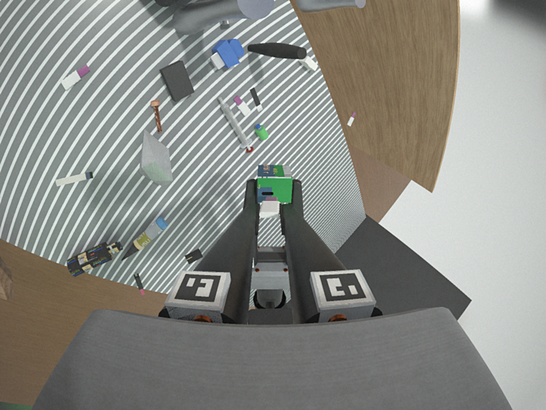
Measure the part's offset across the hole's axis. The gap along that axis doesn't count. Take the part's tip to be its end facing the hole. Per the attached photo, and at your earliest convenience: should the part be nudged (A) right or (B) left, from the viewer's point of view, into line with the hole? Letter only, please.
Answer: B
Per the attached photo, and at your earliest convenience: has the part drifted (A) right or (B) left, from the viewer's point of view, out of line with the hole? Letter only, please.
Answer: A
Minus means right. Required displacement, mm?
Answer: 3.2 mm
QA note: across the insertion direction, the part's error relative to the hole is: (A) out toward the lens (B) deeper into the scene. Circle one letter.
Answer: A
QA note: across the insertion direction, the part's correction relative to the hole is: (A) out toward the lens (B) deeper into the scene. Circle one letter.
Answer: B
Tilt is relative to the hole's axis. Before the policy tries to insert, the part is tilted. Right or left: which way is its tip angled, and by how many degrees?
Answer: Right, 4 degrees
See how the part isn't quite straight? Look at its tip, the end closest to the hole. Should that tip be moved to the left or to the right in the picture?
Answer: Left
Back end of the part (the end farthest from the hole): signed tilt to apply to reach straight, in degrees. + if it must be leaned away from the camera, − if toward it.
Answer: 8°
